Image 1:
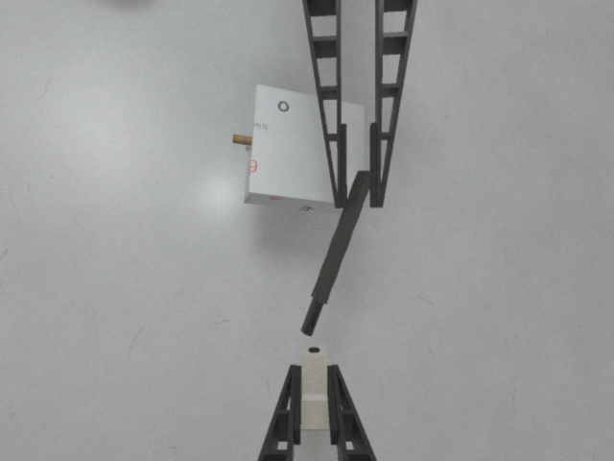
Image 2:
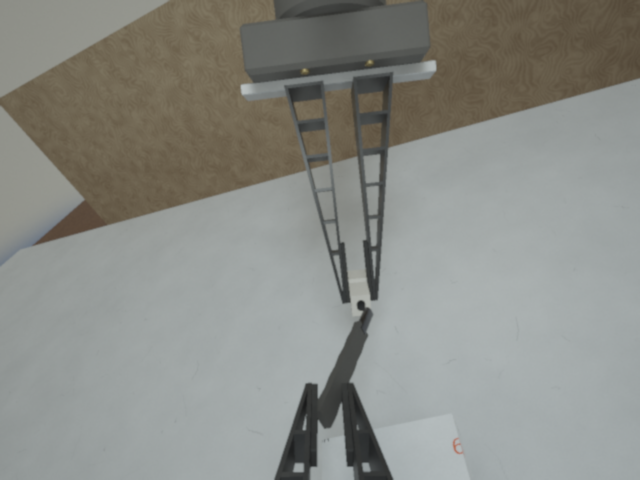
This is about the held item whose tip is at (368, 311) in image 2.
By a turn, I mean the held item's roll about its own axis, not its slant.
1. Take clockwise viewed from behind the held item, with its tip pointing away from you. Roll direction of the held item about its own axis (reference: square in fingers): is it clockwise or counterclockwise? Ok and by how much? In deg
30° counterclockwise

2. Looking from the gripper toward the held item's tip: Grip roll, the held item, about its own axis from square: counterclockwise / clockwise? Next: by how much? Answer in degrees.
30° counterclockwise

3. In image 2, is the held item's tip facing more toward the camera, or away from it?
away
